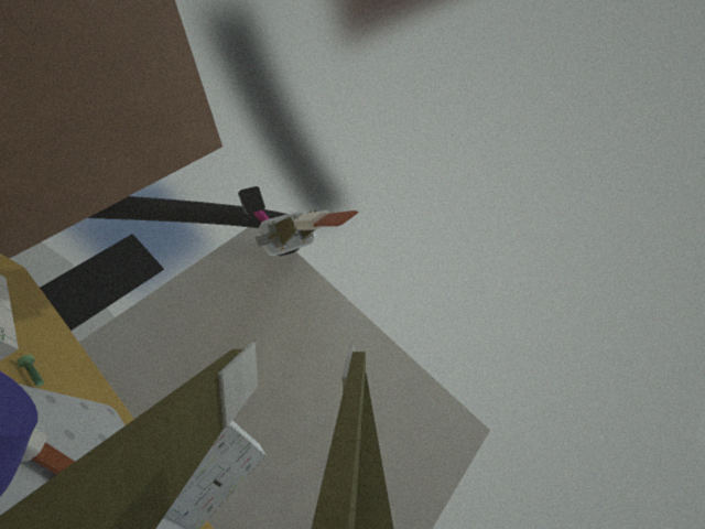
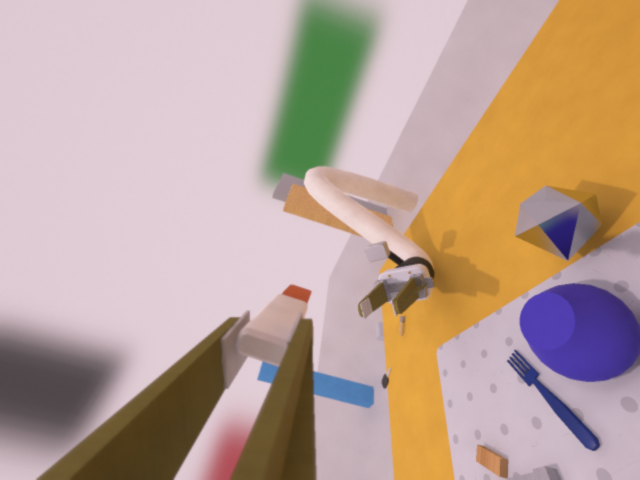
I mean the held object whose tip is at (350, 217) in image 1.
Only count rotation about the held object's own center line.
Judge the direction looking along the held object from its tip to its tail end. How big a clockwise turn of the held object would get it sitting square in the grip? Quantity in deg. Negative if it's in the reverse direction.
+17.8

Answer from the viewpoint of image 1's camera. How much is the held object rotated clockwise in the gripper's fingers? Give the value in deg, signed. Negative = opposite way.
-17.8

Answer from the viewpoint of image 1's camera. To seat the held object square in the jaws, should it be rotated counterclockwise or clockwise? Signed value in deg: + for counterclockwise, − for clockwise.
-17.8

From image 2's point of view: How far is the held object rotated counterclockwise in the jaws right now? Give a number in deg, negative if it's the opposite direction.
-17.8
